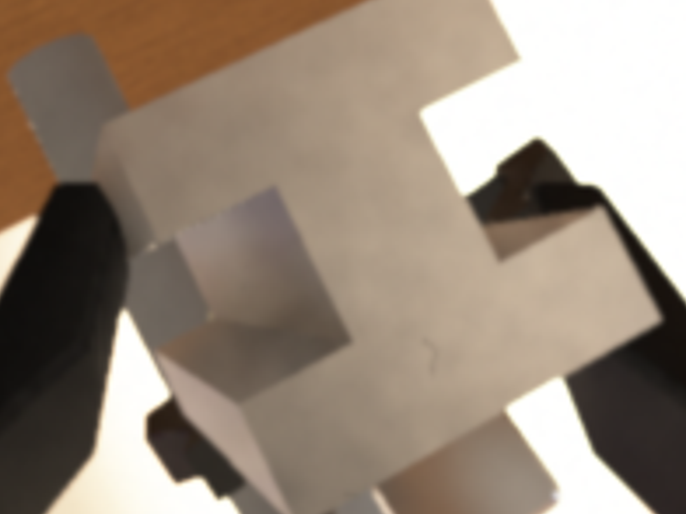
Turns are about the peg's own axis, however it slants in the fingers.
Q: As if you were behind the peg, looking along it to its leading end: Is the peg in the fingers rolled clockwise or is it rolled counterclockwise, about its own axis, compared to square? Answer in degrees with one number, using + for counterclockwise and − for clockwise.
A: 27

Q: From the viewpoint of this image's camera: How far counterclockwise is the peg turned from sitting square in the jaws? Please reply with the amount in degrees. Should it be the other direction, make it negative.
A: 27

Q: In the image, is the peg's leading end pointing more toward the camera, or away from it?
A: Away

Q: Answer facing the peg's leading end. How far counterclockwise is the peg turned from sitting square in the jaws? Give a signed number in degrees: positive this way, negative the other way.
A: -27

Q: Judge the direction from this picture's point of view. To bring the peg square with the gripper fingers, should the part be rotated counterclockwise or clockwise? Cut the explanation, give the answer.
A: Clockwise
